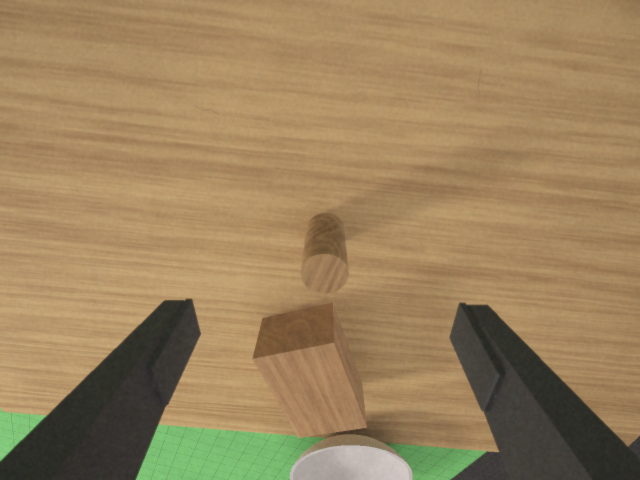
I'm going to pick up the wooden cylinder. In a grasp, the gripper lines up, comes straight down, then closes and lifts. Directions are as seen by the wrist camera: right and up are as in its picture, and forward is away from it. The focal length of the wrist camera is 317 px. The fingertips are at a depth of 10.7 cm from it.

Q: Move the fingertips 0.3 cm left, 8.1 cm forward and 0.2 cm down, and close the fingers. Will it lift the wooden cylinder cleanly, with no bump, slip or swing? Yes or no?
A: No

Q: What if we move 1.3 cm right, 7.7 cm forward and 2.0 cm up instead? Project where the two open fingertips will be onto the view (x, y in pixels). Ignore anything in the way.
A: (270, 250) and (419, 252)

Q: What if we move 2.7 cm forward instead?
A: (221, 300) and (426, 303)

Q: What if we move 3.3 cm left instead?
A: (100, 316) and (355, 320)

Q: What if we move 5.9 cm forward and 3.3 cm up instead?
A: (240, 226) and (405, 228)

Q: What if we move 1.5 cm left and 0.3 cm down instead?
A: (154, 326) and (409, 330)

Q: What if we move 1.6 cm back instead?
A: (175, 329) and (477, 334)

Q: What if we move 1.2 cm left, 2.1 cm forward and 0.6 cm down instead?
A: (188, 317) and (402, 320)

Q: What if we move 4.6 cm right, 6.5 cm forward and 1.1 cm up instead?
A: (328, 267) and (488, 269)
